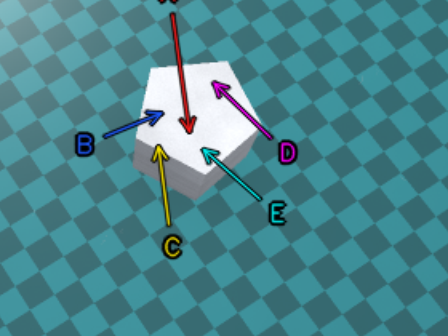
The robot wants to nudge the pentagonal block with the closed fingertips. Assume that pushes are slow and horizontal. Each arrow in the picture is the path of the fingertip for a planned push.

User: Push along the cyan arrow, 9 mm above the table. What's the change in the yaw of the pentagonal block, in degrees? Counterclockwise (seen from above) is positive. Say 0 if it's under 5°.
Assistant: 0
